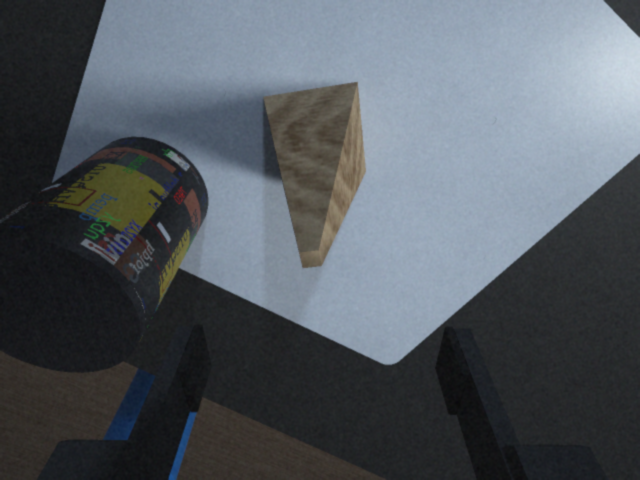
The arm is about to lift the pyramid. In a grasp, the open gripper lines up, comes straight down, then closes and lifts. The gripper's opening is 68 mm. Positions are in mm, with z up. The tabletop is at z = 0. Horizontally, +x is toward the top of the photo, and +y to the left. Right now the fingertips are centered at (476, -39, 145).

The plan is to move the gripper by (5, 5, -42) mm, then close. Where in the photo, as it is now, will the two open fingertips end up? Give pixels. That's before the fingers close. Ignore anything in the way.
(221, 249) and (401, 250)

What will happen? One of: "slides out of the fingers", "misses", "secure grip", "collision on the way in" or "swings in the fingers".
secure grip

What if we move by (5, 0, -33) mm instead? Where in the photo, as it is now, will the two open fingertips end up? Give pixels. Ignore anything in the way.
(229, 263) and (418, 264)

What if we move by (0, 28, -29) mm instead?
(150, 281) and (339, 282)

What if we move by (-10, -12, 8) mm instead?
(246, 390) and (482, 392)

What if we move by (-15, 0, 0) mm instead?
(215, 378) and (431, 380)
